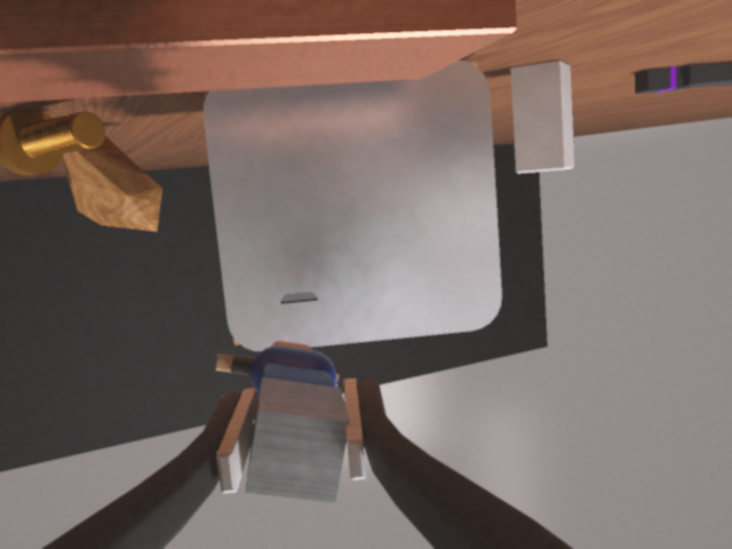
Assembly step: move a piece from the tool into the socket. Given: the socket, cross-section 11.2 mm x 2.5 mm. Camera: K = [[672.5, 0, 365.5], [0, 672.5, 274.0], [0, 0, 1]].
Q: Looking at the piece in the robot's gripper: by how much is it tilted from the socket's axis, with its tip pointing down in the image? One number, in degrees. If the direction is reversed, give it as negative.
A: 0
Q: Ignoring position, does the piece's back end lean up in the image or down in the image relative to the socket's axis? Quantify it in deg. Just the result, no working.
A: 0°
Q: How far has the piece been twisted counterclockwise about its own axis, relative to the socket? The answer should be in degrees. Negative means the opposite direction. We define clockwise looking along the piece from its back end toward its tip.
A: -15
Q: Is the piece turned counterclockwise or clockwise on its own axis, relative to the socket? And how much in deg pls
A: clockwise, 15°
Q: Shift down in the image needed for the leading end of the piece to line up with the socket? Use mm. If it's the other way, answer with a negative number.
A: -3
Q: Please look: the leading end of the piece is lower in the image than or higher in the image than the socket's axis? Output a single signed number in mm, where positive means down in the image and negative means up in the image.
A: 3
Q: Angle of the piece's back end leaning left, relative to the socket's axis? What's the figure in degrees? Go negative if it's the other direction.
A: -3
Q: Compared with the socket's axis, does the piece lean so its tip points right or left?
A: left
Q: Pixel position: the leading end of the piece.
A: (292, 346)
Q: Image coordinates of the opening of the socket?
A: (298, 297)
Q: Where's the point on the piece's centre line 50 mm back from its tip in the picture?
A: (295, 421)
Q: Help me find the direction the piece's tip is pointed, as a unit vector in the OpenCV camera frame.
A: [-0.12, -0.14, 0.98]
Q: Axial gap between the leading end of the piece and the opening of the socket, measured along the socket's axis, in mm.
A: Hard to tell from nearly end-on: about 40 to 61 mm. A look from the side would settle it.
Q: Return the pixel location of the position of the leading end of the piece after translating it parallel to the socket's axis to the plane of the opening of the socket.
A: (298, 306)
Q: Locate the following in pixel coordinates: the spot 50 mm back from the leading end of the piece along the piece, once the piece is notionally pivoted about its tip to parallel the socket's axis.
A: (280, 423)
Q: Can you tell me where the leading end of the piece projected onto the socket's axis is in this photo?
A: (292, 335)
